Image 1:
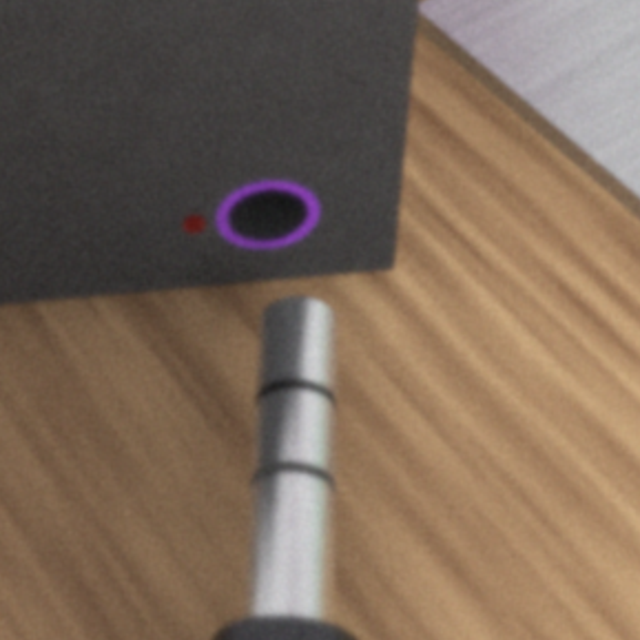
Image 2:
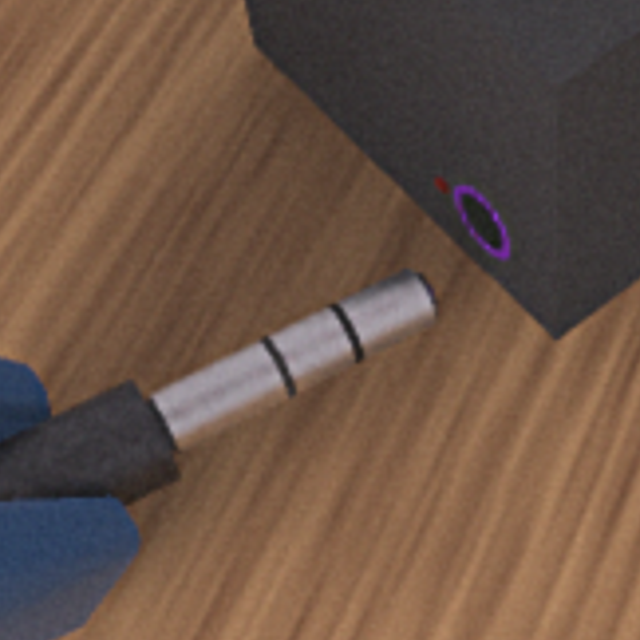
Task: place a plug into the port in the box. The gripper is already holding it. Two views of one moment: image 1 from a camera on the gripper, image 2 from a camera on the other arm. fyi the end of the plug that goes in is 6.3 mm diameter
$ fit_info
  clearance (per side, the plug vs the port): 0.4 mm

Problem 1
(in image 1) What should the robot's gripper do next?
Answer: Swing the plug's rear end 9° to the right and 2° away from the viewer, pivoting on its tip. Move the plug 1 mm to the left and 3 mm toward the viewer. Then push it straight in.
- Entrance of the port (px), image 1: (267, 215)
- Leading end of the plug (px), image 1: (298, 311)
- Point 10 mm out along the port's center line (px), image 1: (281, 309)
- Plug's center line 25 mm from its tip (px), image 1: (289, 585)
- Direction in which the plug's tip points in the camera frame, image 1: [0.09, -0.74, 0.66]
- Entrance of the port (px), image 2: (482, 221)
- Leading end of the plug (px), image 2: (427, 292)
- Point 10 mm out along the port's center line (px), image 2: (405, 275)
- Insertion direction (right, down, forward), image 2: [0.77, -0.55, 0.33]
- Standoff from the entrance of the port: 9 mm
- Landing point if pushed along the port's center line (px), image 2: (493, 245)
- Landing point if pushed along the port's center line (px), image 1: (286, 232)
